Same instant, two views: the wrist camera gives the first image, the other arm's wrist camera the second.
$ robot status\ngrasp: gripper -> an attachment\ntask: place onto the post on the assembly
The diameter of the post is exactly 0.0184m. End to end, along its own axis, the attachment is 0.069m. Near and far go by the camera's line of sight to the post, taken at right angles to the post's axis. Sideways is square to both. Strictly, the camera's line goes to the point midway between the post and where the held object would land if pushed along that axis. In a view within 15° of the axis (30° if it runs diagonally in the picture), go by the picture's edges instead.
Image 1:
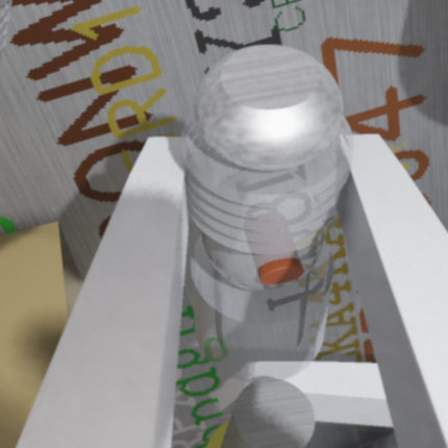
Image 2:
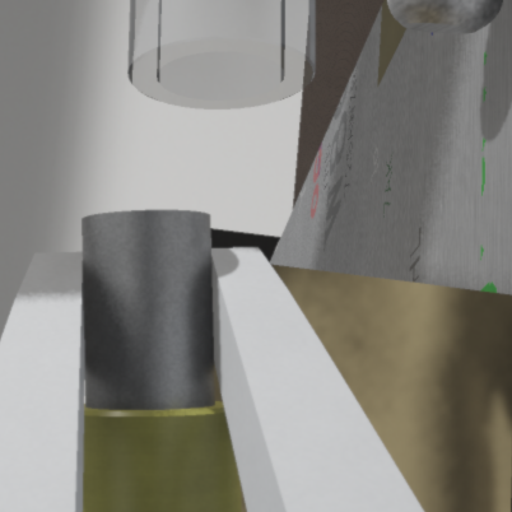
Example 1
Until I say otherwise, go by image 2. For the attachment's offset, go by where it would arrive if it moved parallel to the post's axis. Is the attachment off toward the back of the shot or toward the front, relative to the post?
Toward the back
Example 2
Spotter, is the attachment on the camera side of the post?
No
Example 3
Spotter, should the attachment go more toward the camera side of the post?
Yes
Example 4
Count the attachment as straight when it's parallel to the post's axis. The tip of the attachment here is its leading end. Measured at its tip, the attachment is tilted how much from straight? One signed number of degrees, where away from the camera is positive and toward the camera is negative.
-8°
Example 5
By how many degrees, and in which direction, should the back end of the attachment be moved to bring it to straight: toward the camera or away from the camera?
8°, toward the camera
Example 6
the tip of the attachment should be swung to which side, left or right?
right
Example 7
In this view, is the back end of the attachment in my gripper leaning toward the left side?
No
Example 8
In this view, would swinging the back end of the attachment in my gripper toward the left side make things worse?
No
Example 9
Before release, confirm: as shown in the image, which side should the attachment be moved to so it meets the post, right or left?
Left
